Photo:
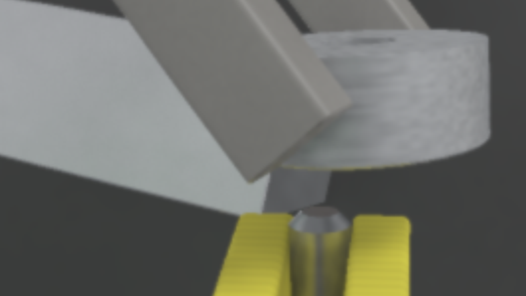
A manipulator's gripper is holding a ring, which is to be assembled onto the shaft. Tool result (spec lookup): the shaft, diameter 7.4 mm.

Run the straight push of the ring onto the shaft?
No. Swing the ring's tail end 3.7° right, pivoting on its leading end. Move the ring 4.9 mm left and 1.8 mm away from the camera. Then push it straight on.
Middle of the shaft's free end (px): (319, 211)
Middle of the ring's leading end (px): (362, 139)
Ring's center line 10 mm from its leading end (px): (358, 52)
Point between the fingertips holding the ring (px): (365, 108)
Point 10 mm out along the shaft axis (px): (320, 128)
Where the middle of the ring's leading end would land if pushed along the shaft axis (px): (361, 216)
